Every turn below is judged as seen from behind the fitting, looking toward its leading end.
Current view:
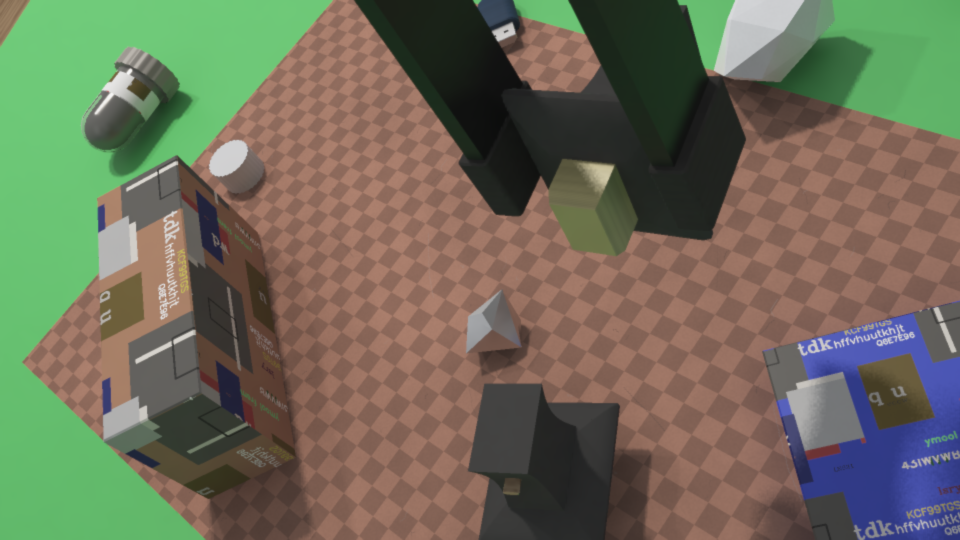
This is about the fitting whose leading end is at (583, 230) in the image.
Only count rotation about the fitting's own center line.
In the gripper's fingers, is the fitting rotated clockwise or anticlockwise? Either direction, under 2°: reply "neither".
Anticlockwise
